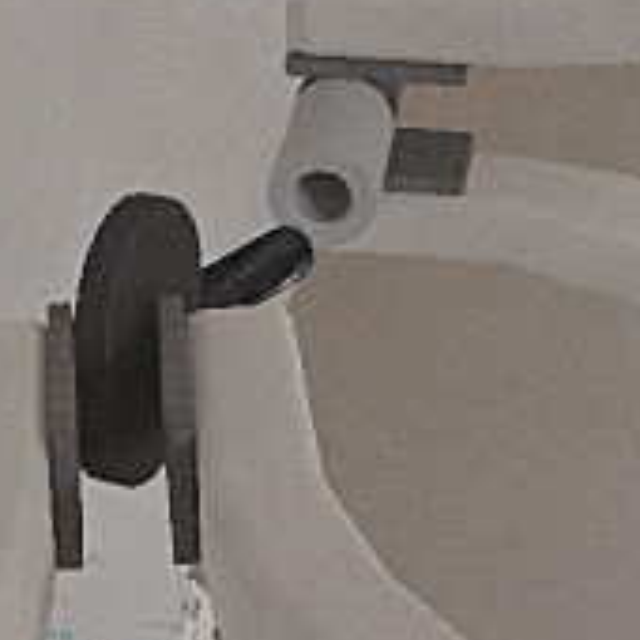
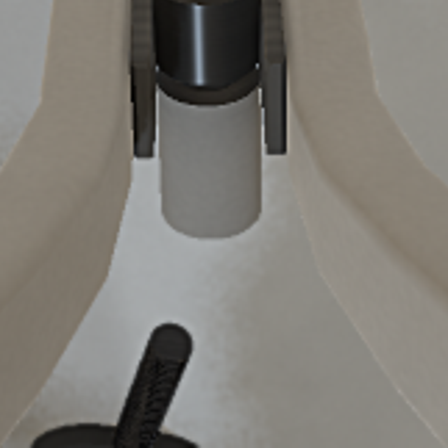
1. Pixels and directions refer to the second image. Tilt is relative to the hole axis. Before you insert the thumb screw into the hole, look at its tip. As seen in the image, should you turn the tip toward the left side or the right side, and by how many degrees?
The left side, 14 degrees
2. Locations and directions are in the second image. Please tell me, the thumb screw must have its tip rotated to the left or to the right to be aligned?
To the left.
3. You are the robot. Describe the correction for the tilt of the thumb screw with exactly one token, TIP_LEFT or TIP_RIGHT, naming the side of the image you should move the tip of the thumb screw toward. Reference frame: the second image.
TIP_LEFT
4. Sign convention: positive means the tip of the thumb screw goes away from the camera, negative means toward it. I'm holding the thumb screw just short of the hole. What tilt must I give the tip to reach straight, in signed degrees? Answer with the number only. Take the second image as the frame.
16
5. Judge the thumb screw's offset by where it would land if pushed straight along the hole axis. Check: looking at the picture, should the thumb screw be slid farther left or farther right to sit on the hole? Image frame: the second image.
Farther right
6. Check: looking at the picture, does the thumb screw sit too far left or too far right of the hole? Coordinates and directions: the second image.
Too far left
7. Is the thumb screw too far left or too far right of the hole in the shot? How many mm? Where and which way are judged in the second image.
Left, 4 mm
